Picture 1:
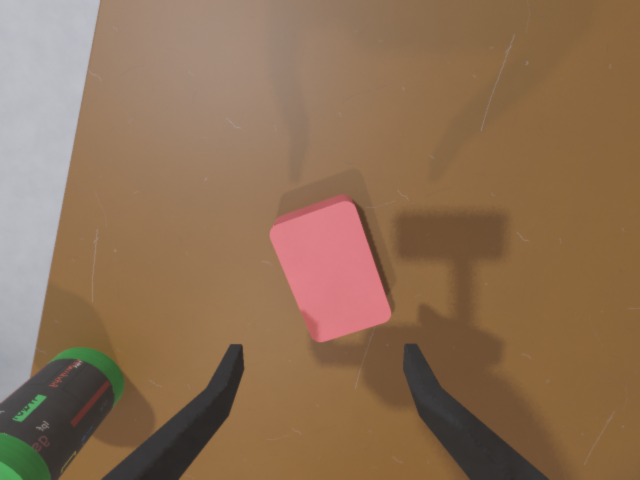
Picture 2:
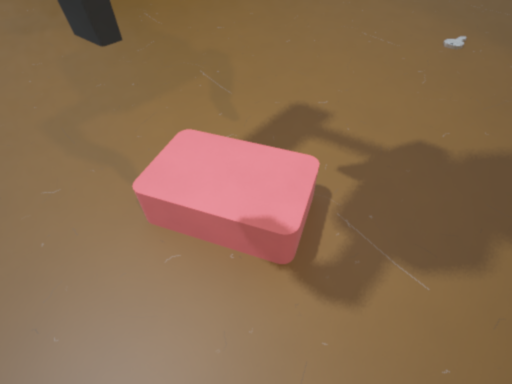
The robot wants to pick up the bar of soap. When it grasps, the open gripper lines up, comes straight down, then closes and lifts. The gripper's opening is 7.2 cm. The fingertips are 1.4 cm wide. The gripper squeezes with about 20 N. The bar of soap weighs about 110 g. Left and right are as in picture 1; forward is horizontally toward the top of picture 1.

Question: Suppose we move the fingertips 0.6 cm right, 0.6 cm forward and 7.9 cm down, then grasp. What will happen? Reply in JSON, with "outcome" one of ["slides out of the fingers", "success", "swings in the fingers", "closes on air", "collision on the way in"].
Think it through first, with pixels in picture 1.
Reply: Open fingertips: (277, 278) and (387, 277)
Their height above the table: 3.1 cm
Way in: clear.
Between the pads: nothing. They close 0.4 cm short of it.
Answer: {"outcome": "closes on air"}
